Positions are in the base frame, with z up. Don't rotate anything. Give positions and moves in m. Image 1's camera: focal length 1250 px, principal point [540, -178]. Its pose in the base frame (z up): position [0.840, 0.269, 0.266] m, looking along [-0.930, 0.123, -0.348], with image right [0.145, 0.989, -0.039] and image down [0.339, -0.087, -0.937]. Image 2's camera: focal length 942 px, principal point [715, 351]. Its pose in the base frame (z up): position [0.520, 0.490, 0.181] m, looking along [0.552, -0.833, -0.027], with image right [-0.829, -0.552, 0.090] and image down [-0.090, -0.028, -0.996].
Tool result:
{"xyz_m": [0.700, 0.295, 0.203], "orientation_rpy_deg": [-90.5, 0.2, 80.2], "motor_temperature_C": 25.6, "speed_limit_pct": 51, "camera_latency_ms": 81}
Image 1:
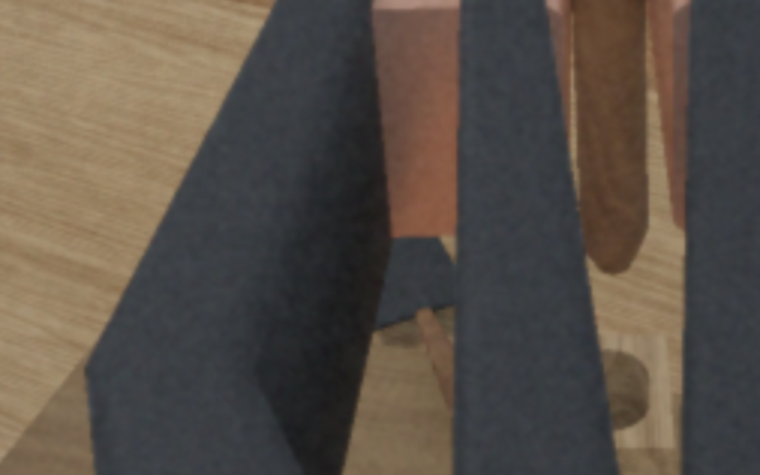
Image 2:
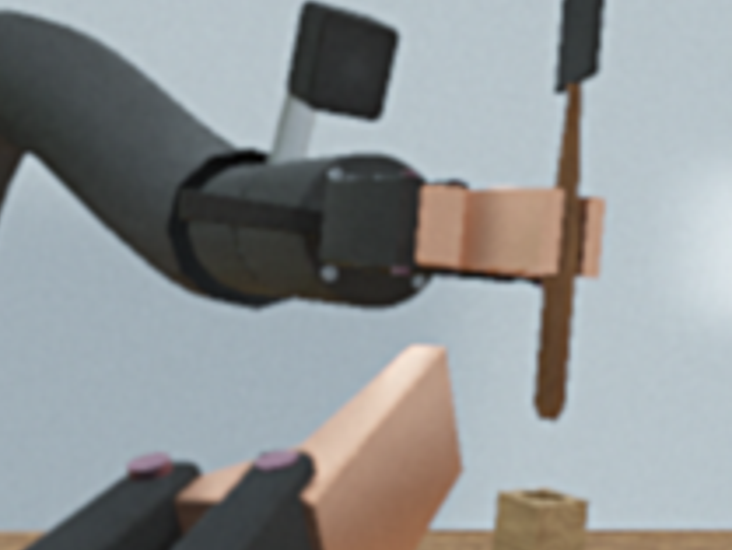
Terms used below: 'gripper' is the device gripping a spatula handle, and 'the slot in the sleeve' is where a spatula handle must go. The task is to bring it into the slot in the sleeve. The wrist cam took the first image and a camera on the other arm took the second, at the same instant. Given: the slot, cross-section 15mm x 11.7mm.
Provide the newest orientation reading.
[-90.5, 0.2, 80.2]

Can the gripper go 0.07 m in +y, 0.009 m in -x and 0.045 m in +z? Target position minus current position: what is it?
[-0.009, 0.070, 0.045]

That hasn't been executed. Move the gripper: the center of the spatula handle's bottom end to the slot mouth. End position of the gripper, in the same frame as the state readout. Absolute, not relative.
[0.701, 0.293, 0.181]
